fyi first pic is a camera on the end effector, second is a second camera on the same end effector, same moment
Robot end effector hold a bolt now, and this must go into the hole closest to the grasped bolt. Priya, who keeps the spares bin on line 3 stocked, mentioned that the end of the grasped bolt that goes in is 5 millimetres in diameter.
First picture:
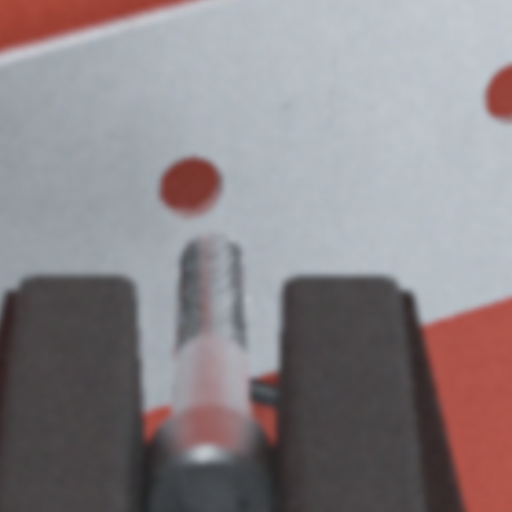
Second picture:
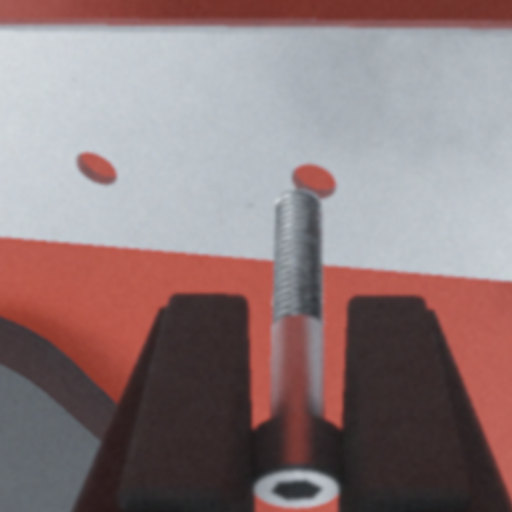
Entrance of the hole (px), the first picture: (190, 187)
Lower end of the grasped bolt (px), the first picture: (212, 260)
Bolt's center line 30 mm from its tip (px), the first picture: (209, 492)
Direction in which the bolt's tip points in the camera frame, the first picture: [0.00, -0.45, 0.89]
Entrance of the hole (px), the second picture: (314, 182)
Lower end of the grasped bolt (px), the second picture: (298, 205)
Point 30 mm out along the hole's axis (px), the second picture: (229, 411)
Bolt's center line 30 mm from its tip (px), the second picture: (296, 470)
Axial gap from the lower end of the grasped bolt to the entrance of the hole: 7 mm
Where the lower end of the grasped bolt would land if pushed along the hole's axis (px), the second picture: (315, 160)
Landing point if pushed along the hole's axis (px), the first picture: (190, 225)
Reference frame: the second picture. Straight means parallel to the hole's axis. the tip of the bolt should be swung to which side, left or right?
right
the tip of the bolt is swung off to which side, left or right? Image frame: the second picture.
left
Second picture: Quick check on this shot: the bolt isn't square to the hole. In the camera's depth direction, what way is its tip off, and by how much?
Away from the camera, 4°
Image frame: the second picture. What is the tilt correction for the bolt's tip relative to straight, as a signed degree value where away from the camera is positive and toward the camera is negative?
-4°
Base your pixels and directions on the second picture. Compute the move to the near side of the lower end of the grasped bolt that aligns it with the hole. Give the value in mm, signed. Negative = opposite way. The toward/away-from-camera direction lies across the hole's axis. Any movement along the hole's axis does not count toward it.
-3
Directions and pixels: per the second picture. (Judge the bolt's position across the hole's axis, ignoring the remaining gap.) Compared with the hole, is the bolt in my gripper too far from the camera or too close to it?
It's too close to the camera.
